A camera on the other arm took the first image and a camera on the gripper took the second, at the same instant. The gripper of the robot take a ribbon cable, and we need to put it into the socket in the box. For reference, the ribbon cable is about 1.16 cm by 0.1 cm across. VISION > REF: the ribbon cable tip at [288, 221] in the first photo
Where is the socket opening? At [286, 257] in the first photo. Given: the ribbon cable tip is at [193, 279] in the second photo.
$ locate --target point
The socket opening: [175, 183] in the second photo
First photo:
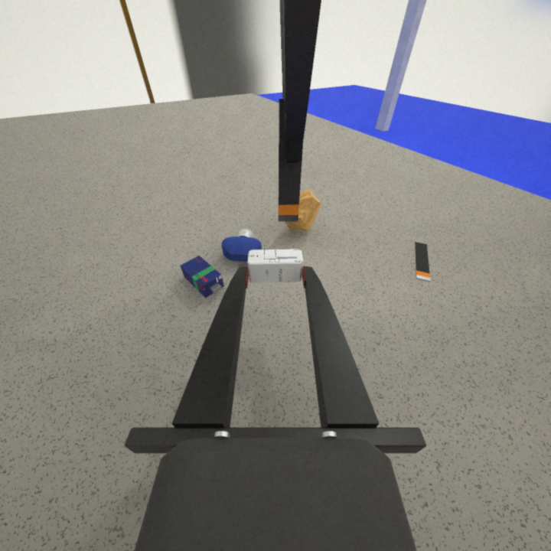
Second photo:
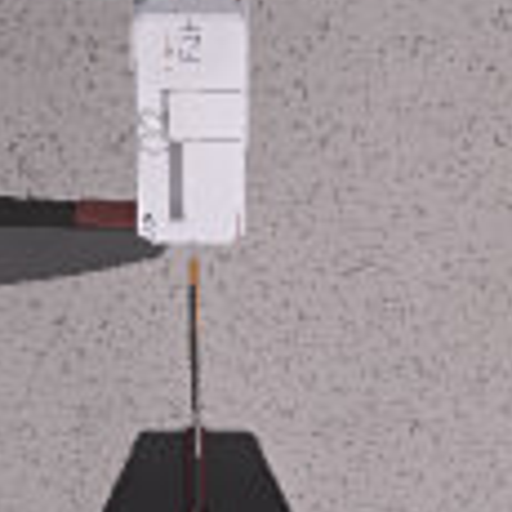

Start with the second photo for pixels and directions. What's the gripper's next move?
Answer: Move the ribbon cable 2 mm left. Then guide it straight in.
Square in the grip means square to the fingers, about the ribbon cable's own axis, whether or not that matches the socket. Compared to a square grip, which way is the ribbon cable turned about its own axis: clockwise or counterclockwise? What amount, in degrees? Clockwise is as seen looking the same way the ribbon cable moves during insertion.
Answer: 0 degrees
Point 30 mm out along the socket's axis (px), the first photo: [288, 214]
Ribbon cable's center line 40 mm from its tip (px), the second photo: [196, 482]
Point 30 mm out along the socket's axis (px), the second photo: [174, 302]
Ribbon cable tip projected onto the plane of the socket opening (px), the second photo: [192, 184]
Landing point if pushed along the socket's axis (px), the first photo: [286, 255]
